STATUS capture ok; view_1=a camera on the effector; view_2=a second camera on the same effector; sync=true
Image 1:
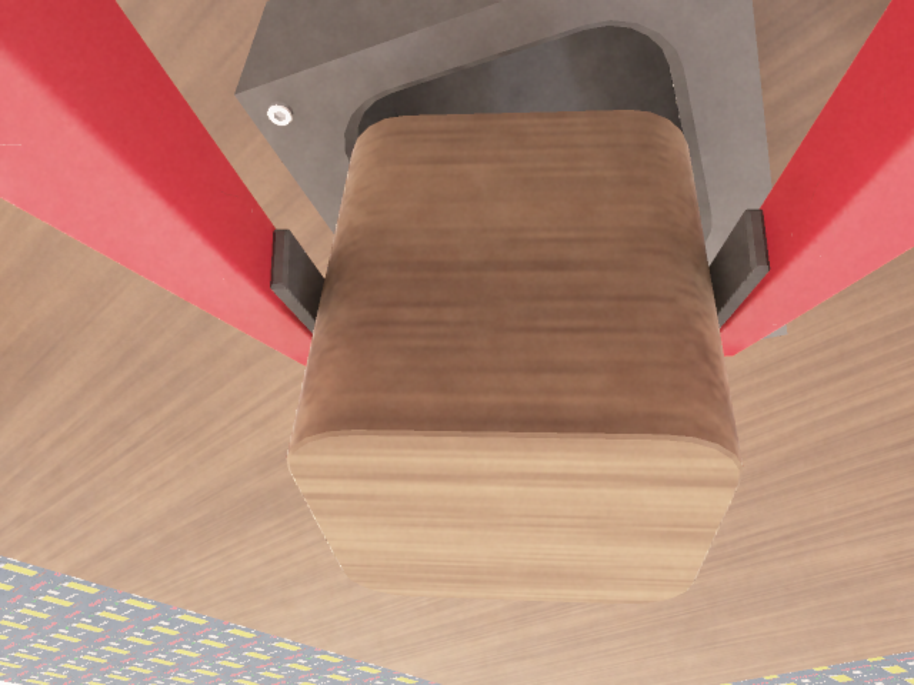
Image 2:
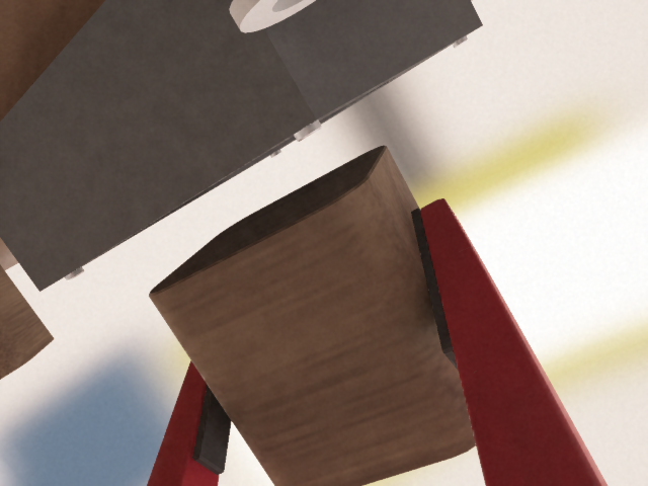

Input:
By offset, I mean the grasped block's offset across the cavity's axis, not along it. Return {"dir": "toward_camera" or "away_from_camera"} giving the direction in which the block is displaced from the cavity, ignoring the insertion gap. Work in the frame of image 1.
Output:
{"dir": "toward_camera"}
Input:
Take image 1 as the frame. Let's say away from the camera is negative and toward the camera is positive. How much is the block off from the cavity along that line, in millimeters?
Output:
+0.8 mm
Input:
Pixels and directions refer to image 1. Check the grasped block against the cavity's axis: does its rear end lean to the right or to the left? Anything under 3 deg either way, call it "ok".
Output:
ok
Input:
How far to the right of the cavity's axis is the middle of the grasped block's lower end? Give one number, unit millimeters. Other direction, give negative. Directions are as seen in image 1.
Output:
-3.2
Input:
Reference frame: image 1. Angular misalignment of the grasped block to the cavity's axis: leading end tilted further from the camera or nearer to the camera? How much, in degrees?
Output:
nearer, 1 deg
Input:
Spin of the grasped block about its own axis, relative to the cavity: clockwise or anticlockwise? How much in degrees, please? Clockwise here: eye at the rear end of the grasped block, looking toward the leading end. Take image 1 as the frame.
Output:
clockwise, 17 deg
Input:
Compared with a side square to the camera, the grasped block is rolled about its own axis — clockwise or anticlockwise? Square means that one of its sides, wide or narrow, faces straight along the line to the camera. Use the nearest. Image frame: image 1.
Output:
anticlockwise
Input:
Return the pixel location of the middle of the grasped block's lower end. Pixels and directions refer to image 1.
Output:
[518, 236]
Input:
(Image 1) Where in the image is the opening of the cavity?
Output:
[535, 192]
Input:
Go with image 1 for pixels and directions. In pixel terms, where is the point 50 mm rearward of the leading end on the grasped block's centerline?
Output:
[512, 506]
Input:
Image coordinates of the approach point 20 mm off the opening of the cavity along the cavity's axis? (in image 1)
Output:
[538, 274]
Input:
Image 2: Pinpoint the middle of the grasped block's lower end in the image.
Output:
[276, 212]
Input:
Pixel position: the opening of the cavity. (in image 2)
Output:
[260, 158]
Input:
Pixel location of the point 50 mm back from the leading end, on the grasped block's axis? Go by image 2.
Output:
[382, 391]
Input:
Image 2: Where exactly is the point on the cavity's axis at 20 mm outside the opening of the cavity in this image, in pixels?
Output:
[307, 236]
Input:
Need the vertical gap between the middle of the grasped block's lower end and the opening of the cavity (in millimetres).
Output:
11.8 mm
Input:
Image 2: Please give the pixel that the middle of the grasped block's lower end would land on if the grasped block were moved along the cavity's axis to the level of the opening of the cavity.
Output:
[247, 166]
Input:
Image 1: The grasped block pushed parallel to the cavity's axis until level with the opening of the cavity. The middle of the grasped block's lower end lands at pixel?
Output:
[518, 189]
